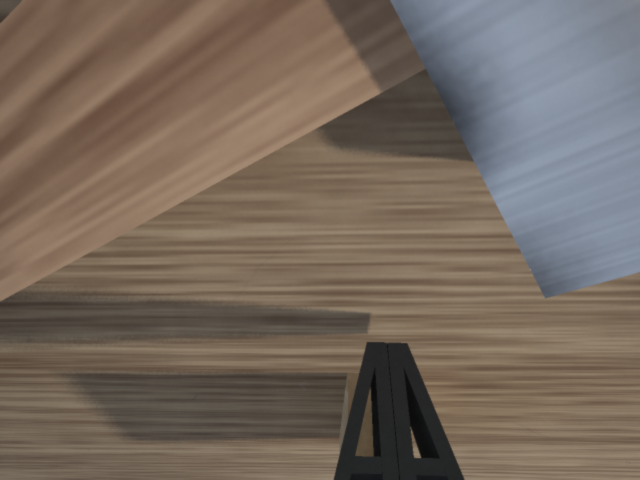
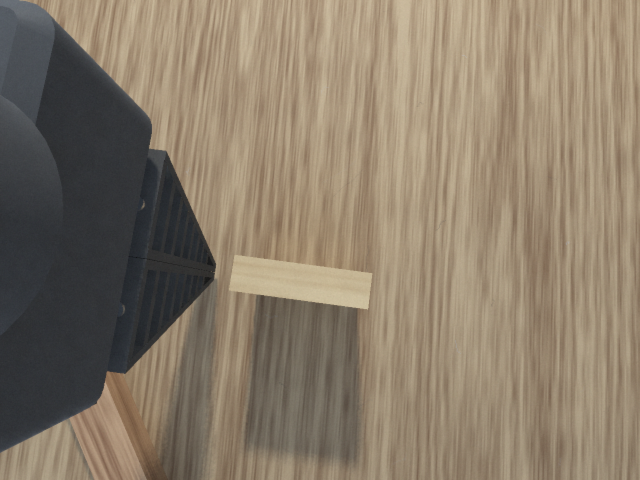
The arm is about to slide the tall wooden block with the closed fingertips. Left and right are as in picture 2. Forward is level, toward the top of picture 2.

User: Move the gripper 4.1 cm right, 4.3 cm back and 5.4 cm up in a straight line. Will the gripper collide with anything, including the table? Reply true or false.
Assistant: true
